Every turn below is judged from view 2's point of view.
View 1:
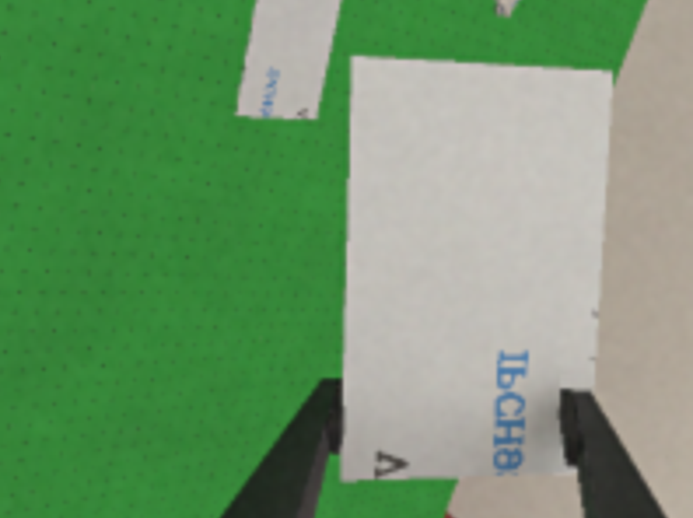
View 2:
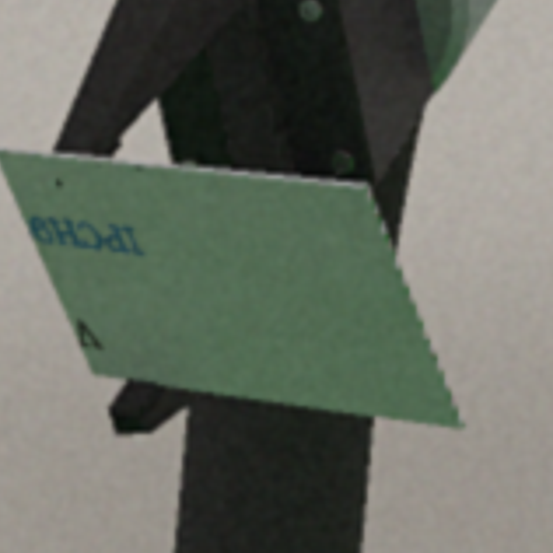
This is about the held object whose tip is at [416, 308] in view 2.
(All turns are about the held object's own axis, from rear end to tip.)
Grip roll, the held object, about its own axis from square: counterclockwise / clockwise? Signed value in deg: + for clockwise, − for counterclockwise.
-14

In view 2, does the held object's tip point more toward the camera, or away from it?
toward

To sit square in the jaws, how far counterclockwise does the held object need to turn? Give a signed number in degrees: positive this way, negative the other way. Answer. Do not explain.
-14
